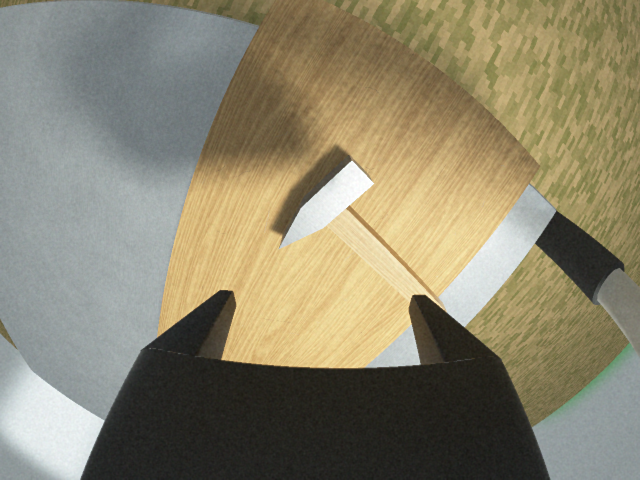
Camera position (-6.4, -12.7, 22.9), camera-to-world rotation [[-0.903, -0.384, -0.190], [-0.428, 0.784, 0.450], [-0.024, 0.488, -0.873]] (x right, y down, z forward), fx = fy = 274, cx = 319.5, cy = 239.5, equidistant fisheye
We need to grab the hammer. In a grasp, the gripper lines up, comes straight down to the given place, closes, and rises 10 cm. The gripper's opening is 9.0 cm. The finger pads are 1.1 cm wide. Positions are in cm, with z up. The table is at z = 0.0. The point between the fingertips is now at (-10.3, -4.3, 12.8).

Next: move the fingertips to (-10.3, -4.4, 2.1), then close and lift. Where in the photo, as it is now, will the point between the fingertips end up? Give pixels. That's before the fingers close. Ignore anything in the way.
(324, 214)

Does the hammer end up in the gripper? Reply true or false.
true
